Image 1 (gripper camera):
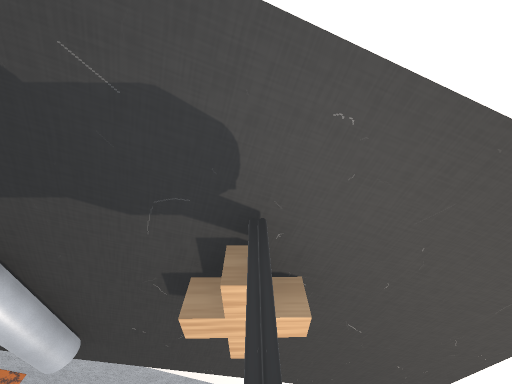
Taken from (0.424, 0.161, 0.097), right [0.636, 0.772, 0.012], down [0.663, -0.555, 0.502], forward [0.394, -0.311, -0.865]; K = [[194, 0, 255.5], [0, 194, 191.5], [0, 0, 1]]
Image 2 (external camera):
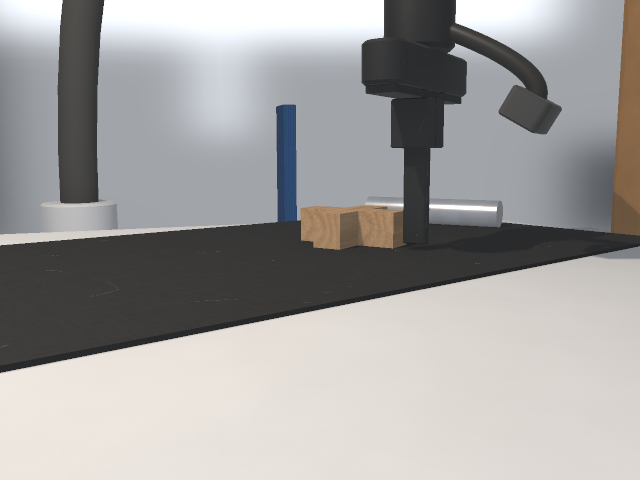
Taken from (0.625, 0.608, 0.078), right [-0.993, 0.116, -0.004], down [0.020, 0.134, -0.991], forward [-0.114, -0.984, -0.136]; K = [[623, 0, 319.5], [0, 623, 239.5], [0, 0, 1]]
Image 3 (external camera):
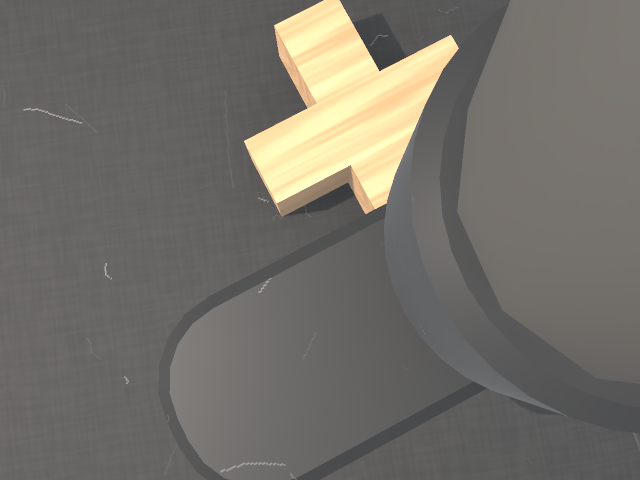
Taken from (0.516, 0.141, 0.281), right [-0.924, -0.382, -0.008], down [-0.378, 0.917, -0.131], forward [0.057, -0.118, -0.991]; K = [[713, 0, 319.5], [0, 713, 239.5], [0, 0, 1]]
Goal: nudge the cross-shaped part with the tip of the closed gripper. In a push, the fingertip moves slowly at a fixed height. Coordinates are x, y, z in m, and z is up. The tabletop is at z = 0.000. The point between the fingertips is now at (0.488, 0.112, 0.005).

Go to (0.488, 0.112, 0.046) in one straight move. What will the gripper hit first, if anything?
Nothing
